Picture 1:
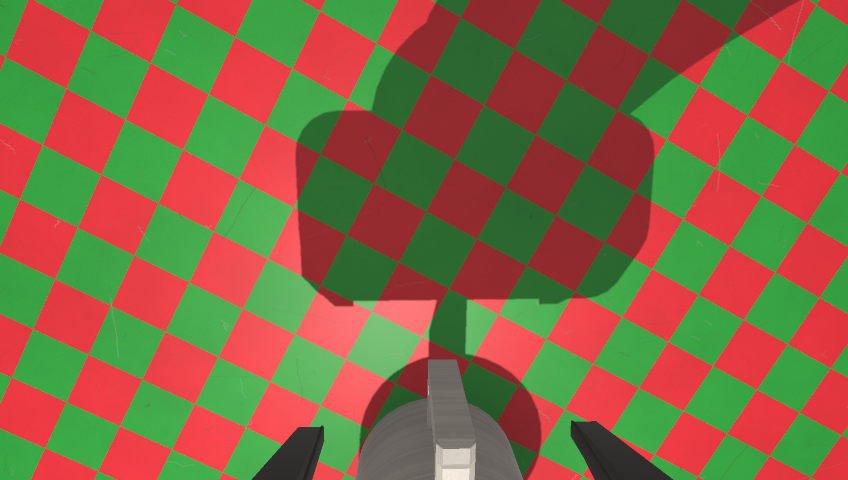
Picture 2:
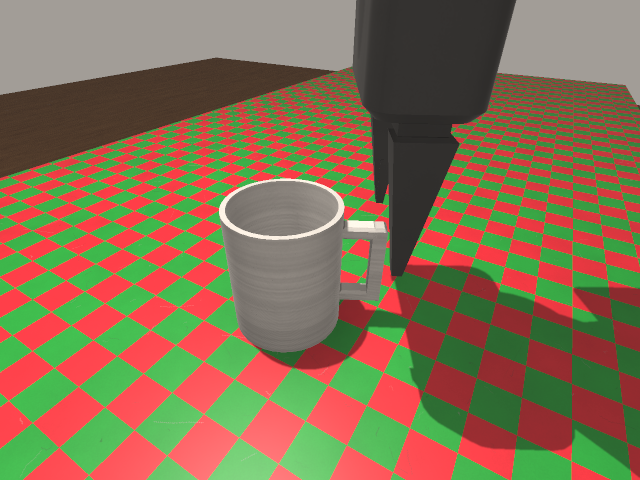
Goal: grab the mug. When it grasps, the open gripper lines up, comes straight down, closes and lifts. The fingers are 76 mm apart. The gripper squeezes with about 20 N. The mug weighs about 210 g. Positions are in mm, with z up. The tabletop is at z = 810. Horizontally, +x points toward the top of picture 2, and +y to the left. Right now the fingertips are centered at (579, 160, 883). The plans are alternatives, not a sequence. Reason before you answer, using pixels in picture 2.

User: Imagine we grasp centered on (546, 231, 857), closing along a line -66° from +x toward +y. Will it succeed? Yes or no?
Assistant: Open fingertips: (208, 314) and (329, 280)
Their height above the table: 47 mm
Way in: a finger hits the mug at (333, 223).
Answer: No

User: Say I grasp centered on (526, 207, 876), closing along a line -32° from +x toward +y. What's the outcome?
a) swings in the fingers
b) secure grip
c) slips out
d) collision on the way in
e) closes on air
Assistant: Open fingertips: (265, 345) and (346, 260)
Their height above the table: 66 mm
Way in: clear.
Between the pads: nothing. They close 4 mm to the side of it.
Answer: e

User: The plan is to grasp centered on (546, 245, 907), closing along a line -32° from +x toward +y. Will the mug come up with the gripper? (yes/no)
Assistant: Open fingertips: (183, 264) and (284, 198)
Their height above the table: 97 mm
Way in: clear.
Between the pads: nothing. They close 6 mm short of it.
Answer: no
